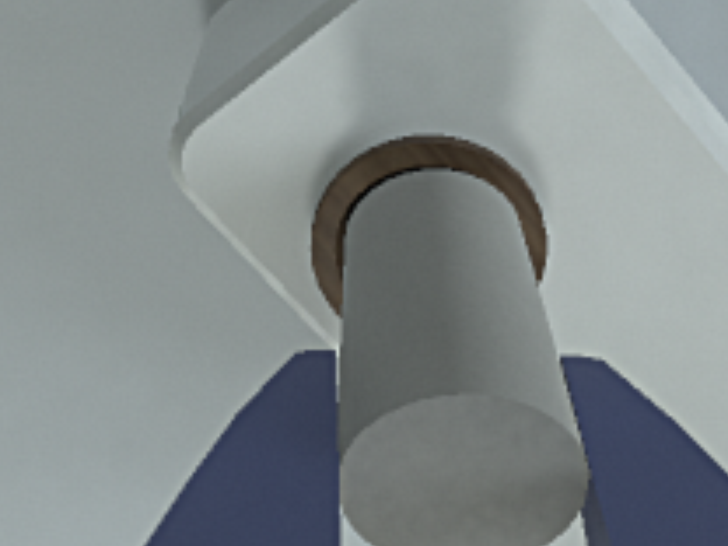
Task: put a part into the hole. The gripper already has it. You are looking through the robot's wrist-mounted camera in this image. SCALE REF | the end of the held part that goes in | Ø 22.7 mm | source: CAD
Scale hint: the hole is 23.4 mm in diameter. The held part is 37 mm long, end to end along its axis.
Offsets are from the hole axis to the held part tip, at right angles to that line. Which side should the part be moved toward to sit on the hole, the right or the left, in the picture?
left
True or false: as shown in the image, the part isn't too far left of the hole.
True
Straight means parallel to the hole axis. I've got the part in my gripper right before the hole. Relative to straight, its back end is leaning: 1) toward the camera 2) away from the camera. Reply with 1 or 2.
2
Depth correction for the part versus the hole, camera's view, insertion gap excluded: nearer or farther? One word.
farther
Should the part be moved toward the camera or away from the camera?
away from the camera
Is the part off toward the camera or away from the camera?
toward the camera
